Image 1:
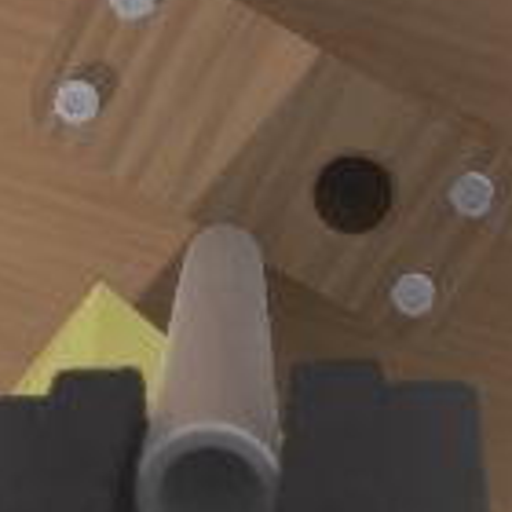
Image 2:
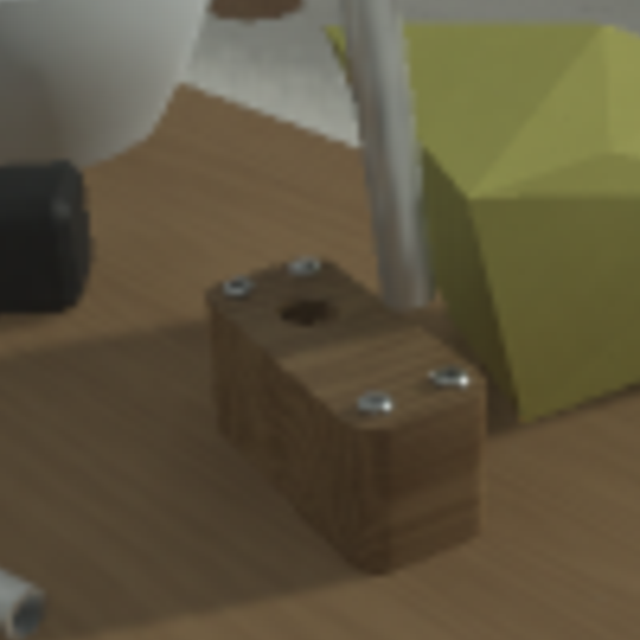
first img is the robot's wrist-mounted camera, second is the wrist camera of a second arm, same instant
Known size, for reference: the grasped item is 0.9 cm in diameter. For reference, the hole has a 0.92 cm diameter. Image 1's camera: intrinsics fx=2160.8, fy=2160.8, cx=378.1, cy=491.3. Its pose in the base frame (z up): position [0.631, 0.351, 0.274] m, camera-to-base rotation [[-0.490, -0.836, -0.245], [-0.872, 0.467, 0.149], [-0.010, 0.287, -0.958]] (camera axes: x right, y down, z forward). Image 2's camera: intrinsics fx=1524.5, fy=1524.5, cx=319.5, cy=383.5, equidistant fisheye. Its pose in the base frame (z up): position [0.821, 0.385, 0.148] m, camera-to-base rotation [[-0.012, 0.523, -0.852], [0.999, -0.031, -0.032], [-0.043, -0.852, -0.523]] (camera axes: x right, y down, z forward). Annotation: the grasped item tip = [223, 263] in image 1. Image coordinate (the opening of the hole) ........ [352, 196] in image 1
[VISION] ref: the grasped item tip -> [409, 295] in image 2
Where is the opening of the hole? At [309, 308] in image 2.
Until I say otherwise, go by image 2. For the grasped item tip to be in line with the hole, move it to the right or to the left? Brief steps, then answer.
Leading end at [409, 295], hole at [309, 308]
Gap along the axis ≈ 2.3 mm
Pushed straight in, it lands at [409, 308]
Its miss has a component of 100.2 px to the right
Scale that way ≈ 6.06 px/mm
Offset = 100.2 / 6.06 = 16.5 mm
Final answer: Left

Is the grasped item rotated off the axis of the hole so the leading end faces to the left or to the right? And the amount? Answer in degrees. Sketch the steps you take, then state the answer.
Leading end at [409, 295]
50 mm back along its center line: [370, 8]
If it were straight, that would be at [403, 2]
The difference has a component of 33.1 px to the left
At about 6.69 px/mm, that's 33.1 / 6.69 = 4.9 mm
Its tail end leans asin(4.9 / 50) = 6° that way, so its leading end points to the right
Final answer: Right, 6 degrees

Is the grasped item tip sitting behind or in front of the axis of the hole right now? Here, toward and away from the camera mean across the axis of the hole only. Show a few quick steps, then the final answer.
Leading end at [409, 295], hole at [309, 308]
Gap along the axis ≈ 2.3 mm
Pushed straight in, it lands at [409, 308]
Its miss has a component of 2.6 px toward the viewer
Scale that way ≈ 2.91 px/mm
Offset = 2.6 / 2.91 = 0.9 mm
Final answer: In front

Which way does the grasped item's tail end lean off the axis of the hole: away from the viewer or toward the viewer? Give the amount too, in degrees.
Toward, 1 degree

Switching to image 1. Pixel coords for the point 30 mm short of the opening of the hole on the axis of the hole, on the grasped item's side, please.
[346, 242]

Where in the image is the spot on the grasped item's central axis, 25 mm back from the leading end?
[221, 291]

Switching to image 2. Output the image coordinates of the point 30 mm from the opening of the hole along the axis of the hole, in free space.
[300, 141]

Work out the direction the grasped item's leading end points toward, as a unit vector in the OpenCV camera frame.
[0.14, 0.83, 0.54]

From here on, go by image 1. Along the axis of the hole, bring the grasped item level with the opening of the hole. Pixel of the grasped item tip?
[225, 259]
